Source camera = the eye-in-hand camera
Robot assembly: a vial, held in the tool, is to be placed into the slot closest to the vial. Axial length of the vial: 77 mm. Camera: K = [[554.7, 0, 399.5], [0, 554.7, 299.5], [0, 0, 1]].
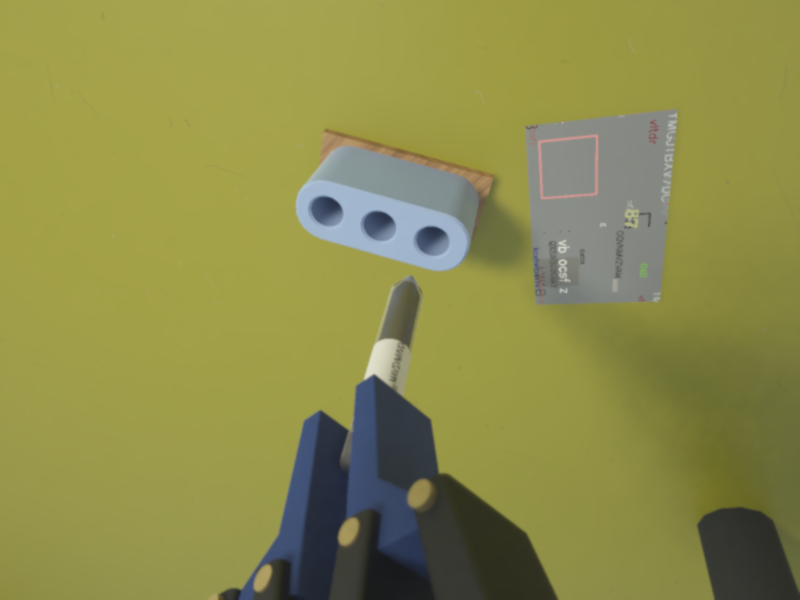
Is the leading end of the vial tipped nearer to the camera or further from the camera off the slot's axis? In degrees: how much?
further, 2 deg
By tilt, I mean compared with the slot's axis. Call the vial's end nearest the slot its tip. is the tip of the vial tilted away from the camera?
yes
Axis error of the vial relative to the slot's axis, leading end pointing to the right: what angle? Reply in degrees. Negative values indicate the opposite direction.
-3
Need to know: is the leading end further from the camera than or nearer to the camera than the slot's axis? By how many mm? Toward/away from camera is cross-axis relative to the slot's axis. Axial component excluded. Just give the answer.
nearer, 2 mm
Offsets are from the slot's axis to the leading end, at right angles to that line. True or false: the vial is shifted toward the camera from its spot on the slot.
True
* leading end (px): (410, 278)
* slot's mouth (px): (432, 242)
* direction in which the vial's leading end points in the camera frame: [0.15, -0.57, 0.81]
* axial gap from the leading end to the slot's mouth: 30 mm
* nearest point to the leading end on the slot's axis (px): (418, 287)
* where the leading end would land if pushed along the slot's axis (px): (425, 234)
